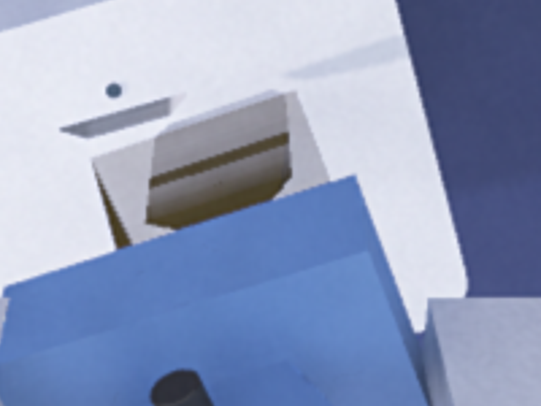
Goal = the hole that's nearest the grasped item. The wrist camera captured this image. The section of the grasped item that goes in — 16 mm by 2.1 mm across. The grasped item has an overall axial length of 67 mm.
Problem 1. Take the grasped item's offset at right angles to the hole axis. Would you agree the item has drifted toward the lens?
Yes

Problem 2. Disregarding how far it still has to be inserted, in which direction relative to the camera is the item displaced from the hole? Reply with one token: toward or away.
toward

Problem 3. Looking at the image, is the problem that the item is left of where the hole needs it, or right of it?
It's right of it.

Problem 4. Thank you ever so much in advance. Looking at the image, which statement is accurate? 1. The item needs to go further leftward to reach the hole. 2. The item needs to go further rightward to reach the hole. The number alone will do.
1

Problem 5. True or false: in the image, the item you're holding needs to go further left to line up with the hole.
True

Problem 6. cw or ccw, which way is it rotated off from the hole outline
ccw
